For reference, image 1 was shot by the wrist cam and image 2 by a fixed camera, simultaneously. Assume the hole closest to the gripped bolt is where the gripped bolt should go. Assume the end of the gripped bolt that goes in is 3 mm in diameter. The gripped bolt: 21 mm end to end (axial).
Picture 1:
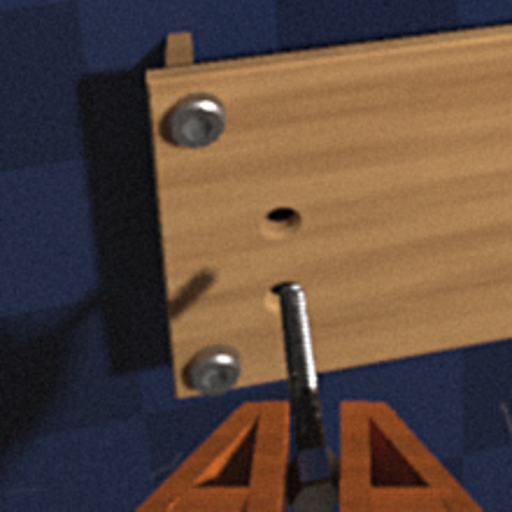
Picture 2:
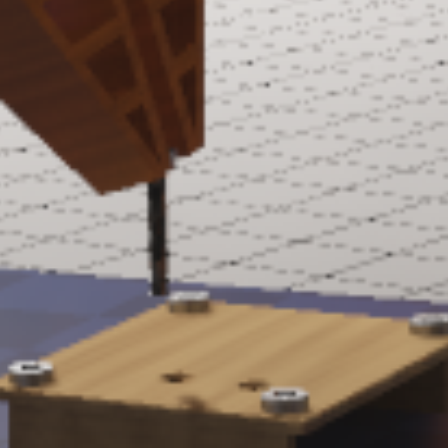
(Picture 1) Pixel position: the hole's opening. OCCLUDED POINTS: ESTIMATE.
x=281, y=223

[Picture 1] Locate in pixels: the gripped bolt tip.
x=291, y=294

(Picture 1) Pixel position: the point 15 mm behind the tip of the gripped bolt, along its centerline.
x=309, y=436

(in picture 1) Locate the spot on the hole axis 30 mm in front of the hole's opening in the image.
x=313, y=493

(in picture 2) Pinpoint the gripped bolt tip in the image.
x=159, y=294

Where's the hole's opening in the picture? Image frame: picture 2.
x=177, y=377

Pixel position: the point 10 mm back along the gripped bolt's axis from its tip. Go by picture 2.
x=157, y=223

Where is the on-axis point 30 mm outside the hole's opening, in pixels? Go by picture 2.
x=174, y=166

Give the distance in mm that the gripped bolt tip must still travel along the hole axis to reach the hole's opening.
11.7 mm

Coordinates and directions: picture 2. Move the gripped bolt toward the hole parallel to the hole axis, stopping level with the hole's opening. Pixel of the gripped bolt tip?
x=160, y=375

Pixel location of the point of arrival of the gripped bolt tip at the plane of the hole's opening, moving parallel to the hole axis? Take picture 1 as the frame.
x=280, y=206

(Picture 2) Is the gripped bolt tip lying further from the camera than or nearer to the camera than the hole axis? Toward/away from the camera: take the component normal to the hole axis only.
Further

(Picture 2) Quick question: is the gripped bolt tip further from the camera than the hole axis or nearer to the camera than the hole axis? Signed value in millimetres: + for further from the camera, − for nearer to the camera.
1.3
